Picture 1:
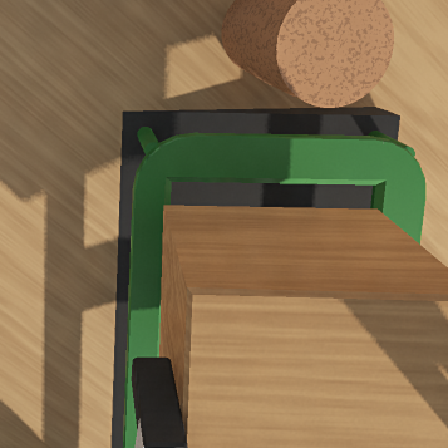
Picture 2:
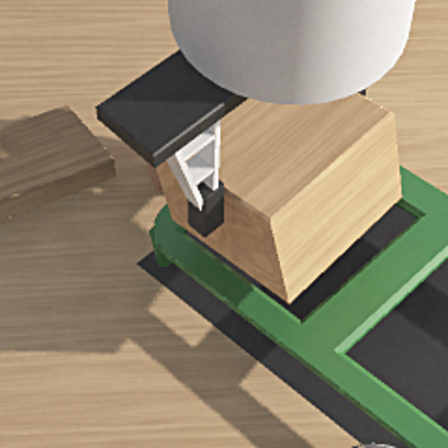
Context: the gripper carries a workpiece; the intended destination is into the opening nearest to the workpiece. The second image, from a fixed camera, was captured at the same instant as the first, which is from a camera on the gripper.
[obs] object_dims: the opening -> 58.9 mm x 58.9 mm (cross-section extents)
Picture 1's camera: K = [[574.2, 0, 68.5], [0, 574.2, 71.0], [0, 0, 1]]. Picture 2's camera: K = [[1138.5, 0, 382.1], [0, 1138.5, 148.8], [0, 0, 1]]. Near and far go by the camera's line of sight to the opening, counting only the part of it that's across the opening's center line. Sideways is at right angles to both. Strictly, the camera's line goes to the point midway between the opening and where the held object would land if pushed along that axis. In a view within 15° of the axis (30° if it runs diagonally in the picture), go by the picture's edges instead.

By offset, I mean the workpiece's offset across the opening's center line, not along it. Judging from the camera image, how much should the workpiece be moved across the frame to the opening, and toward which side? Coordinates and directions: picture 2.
4 mm toward the right
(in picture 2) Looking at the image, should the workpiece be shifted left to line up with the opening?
No
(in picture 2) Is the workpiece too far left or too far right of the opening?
left
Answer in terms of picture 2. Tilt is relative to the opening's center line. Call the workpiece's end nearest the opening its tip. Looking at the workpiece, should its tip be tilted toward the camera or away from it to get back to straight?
toward
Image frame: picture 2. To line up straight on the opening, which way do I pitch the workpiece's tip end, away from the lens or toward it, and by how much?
Toward the lens, 2°
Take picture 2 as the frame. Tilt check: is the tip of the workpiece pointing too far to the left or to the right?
right
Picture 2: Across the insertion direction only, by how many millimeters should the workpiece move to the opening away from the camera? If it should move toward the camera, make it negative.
+3 mm
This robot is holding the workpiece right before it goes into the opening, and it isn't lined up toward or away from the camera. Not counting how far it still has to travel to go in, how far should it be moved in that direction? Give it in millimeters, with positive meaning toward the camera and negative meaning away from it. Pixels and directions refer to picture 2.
-3 mm
